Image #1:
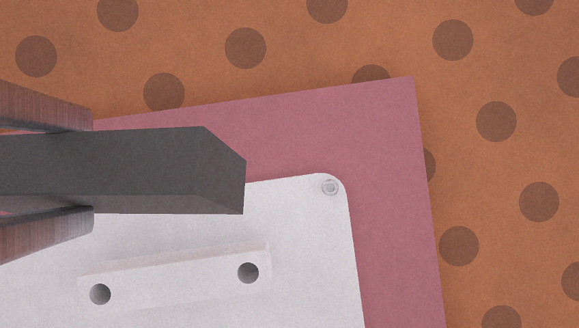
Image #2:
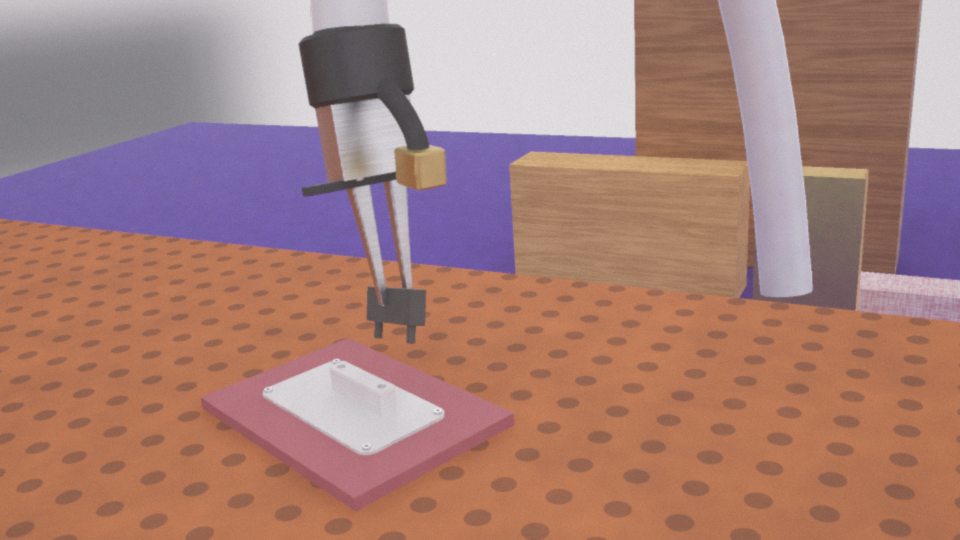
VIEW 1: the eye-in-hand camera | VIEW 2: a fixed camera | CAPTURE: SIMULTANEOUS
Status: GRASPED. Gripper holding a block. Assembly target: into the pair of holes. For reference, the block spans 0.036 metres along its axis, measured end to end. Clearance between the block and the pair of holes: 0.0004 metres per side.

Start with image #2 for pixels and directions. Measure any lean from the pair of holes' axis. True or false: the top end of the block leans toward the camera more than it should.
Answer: False
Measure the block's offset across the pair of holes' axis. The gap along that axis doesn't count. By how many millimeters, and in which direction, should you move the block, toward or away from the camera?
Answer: 14 mm toward the camera
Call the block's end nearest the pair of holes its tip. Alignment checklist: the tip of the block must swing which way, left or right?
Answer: right
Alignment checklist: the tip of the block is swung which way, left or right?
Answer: left
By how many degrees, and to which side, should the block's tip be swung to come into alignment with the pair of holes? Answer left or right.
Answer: 8.6 degrees, right
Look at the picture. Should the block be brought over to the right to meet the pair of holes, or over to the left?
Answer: left
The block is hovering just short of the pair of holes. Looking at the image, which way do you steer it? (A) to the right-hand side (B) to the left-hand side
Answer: B
